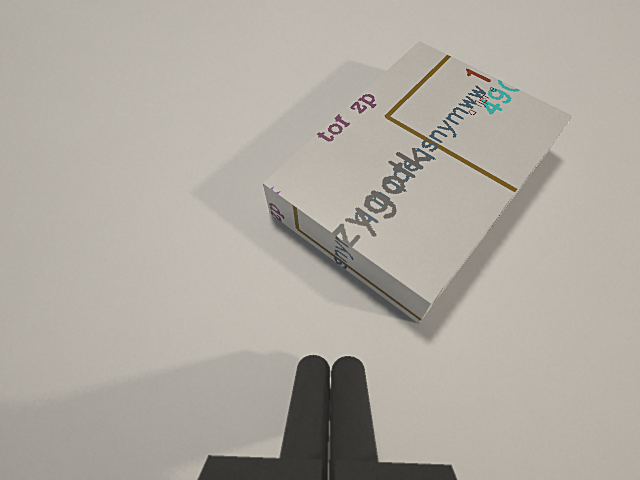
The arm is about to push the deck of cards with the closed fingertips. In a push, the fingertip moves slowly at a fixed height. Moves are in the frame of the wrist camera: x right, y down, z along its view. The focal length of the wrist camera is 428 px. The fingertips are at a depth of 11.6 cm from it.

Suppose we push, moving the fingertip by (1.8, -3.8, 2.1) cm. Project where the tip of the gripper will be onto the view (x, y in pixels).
(385, 243)

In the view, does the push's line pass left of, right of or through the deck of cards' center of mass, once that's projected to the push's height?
Through it

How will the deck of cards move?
It slides along with almost no turn.
